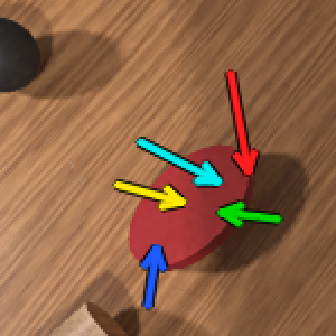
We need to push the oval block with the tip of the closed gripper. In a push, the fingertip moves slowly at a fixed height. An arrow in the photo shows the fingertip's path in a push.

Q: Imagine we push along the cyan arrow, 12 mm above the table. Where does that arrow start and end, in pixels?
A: From [140, 142] to [217, 181]

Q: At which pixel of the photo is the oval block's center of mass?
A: [193, 208]

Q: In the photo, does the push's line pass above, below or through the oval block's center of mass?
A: Above it

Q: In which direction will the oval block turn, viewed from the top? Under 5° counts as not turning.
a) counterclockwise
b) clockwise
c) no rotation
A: b
